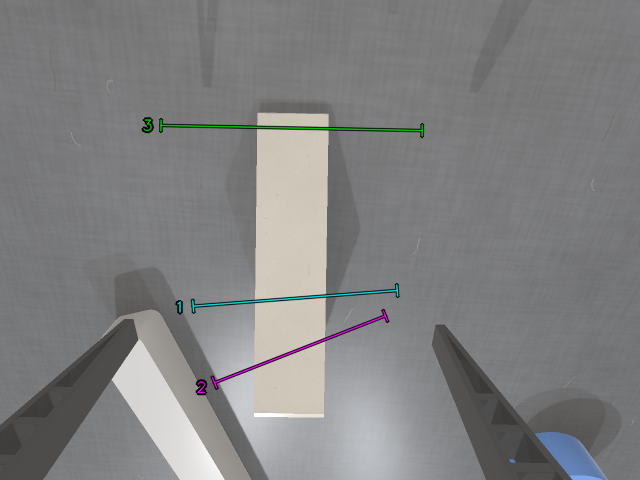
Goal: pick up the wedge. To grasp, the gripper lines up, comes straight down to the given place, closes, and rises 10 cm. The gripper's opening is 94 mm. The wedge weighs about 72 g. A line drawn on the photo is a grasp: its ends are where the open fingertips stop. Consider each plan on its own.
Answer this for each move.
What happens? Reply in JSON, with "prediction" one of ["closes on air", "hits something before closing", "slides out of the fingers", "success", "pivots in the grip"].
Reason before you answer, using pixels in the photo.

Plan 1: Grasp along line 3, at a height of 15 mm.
Open fingertips: [161, 125] and [422, 130]
Way in: clear.
Between the pads: nothing. They close 9 mm short of it.
Answer: {"prediction": "closes on air"}

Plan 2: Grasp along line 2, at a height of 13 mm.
Open fingertips: [214, 382] and [385, 315]
Way in: clear.
The fingers overlap it by 36 mm from their tips.
They meet a corner or a slope.
That's too steep for friction to hold.
Answer: {"prediction": "slides out of the fingers"}
